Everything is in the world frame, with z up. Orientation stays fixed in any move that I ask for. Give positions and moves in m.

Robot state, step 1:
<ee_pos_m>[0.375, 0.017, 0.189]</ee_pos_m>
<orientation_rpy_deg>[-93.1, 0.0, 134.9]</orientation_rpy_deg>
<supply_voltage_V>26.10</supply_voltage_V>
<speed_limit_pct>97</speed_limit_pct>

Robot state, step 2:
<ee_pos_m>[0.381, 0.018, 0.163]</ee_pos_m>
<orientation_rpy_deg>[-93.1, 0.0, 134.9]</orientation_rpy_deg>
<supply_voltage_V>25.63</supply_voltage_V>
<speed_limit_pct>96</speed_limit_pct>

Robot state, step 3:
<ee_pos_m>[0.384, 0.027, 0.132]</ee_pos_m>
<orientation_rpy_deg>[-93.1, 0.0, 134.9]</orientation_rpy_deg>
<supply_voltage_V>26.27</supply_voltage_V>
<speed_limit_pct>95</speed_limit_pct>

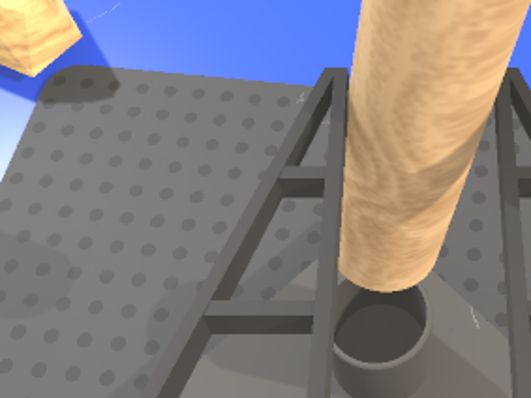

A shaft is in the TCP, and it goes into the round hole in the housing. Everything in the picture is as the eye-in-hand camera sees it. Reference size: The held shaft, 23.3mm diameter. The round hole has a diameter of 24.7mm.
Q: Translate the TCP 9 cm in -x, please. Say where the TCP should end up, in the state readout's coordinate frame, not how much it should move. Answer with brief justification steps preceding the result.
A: Now at [0.384, 0.027, 0.132]
Move by [-0.090, 0.000, 0.000]
x: 0.384 - 0.090 = 0.294
y: 0.027 + 0.000 = 0.027
z: 0.132 + 0.000 = 0.132
Final answer: [0.294, 0.027, 0.132]
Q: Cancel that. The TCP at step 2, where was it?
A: [0.381, 0.018, 0.163]
